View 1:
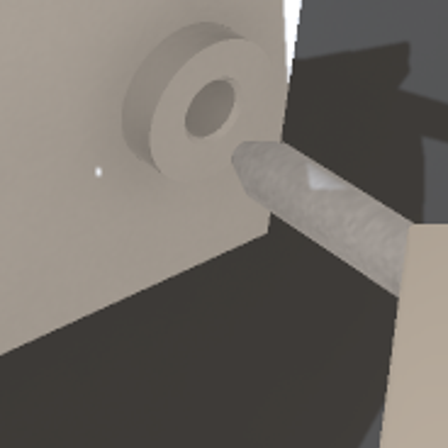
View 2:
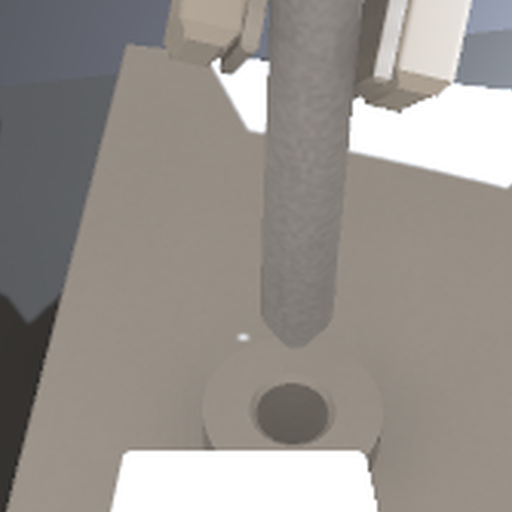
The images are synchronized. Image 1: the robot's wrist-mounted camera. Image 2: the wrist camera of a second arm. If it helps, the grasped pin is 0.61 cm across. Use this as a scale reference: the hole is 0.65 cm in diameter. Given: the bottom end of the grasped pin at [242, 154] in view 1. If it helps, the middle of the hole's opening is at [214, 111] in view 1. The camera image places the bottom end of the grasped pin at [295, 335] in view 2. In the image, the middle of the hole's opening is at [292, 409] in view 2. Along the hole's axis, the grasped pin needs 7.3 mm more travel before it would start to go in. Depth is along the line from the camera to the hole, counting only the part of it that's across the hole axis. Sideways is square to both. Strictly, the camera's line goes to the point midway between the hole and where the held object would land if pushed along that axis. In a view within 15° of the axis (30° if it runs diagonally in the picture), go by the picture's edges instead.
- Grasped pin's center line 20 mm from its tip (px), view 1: [394, 252]
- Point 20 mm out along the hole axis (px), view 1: [357, 200]
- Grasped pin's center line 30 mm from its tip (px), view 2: [311, 76]
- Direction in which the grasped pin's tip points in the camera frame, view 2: [-0.02, 0.50, 0.87]
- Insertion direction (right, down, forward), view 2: [-0.02, 0.50, 0.87]
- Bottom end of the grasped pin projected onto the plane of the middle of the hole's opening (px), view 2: [291, 384]
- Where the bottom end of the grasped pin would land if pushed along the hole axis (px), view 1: [192, 122]
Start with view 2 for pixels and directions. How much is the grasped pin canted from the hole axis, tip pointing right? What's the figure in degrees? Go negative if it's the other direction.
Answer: 0
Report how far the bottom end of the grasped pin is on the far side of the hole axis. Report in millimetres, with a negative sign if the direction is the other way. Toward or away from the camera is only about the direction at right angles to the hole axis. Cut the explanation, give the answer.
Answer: +3
